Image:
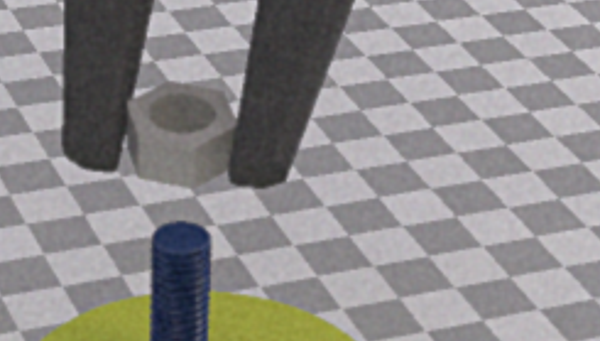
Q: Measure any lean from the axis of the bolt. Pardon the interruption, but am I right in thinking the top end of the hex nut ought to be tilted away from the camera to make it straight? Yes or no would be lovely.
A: Yes

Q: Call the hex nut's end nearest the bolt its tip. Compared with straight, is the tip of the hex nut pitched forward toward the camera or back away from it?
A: The tip is pitched back away from the camera.

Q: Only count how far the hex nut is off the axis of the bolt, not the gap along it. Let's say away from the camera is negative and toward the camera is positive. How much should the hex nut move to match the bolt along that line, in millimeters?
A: +2.8 mm

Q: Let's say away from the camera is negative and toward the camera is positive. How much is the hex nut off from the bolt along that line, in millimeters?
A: -2.8 mm

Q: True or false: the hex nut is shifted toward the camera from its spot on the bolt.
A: False
